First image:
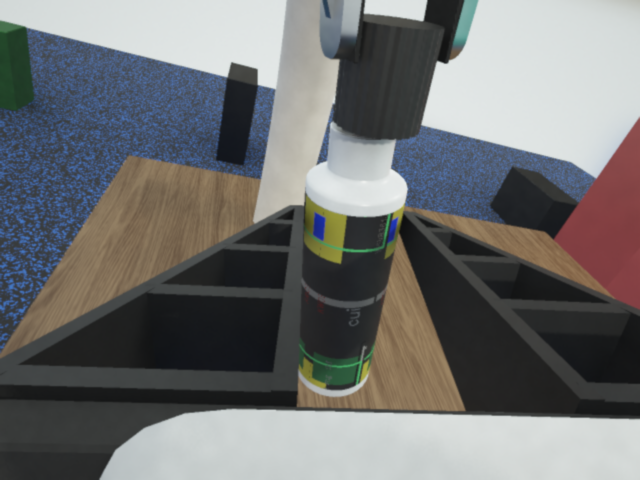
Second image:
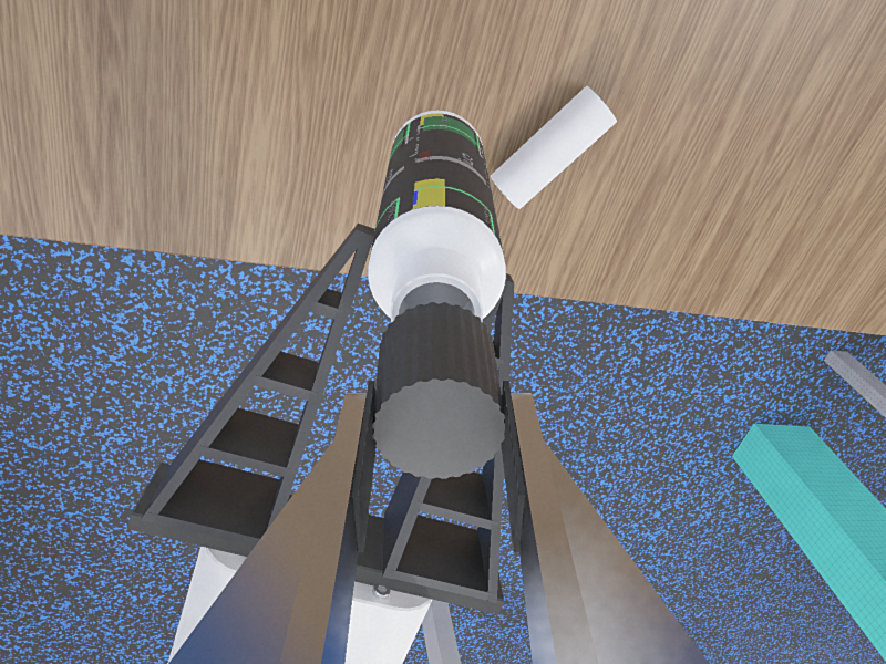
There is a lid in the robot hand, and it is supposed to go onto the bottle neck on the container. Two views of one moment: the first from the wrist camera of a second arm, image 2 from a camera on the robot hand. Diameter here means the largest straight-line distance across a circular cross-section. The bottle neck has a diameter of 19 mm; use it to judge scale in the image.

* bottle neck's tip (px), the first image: (363, 126)
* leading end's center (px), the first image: (376, 123)
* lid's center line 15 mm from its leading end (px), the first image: (386, 63)
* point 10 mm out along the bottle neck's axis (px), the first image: (368, 90)
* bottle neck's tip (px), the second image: (436, 315)
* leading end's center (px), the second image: (436, 350)
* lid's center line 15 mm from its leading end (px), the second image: (438, 397)
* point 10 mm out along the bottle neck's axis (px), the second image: (436, 343)
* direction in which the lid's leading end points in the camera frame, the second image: [-0.02, -0.56, 0.83]
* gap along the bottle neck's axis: 3.0 mm
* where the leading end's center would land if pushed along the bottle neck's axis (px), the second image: (436, 342)
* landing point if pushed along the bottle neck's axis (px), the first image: (374, 134)
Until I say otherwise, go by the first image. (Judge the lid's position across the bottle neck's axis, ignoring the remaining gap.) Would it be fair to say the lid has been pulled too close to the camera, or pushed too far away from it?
pulled
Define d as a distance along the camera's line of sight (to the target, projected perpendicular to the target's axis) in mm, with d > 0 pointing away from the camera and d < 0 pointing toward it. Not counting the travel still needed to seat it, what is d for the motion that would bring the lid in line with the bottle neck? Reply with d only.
5.7
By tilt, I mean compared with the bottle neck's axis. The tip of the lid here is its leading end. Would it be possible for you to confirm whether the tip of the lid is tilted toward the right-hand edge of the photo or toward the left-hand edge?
It is tilted toward the left-hand edge.
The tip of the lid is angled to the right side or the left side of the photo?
It is angled to the left side.
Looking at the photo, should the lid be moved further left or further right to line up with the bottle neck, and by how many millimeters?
Further left, 3.2 mm
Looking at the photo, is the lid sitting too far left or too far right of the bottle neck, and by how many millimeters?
Too far right, 3.2 mm
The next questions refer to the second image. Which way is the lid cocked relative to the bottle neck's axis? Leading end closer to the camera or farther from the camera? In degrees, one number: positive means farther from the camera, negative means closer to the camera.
-1
